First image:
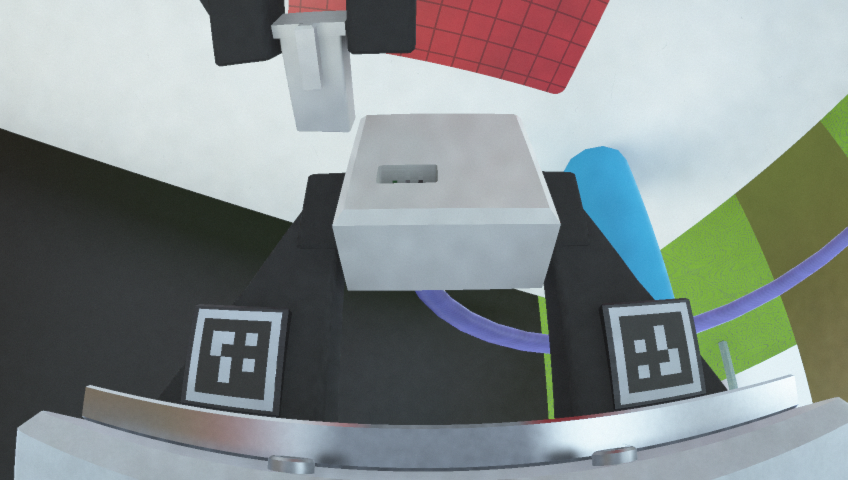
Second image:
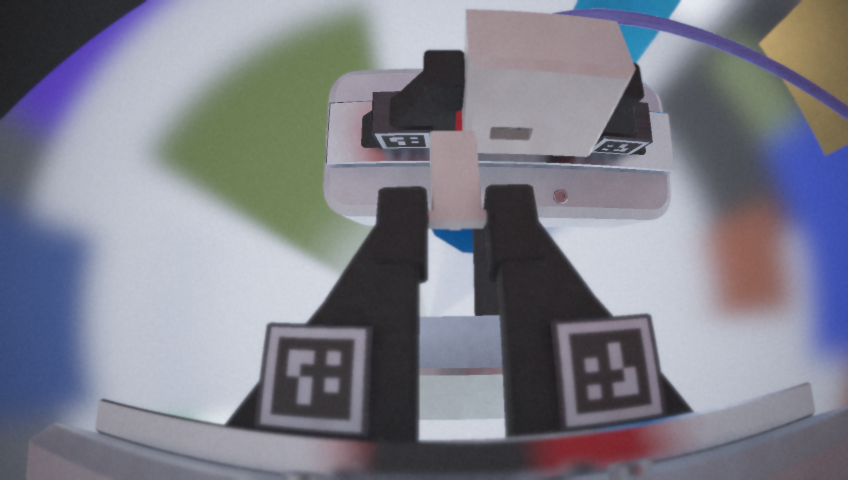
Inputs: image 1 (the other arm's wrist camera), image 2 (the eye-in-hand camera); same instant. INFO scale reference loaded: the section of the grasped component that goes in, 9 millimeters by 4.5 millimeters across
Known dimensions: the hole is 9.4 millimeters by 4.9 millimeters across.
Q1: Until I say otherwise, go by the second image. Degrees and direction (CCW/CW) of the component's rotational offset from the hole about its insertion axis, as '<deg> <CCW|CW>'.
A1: 4 CW
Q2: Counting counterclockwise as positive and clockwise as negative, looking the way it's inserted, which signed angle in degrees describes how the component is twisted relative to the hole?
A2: -4°
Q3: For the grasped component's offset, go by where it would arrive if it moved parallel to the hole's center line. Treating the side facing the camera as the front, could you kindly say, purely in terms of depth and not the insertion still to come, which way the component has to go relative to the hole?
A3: Toward the back
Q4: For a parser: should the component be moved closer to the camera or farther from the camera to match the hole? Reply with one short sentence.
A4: It should be moved farther from the camera.
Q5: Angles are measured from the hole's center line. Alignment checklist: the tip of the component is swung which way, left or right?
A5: left
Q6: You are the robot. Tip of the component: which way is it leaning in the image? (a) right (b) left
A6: b
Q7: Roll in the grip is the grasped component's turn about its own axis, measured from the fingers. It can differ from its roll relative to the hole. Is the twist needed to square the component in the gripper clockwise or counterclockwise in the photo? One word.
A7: counterclockwise
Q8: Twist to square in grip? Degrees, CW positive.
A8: -4°
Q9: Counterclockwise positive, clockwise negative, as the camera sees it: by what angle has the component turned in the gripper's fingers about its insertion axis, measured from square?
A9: -4°
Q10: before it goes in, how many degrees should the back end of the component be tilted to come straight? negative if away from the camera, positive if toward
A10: +6°
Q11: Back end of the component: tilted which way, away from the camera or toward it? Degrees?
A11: Away from the camera, 6°
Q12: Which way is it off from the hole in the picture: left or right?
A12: Left
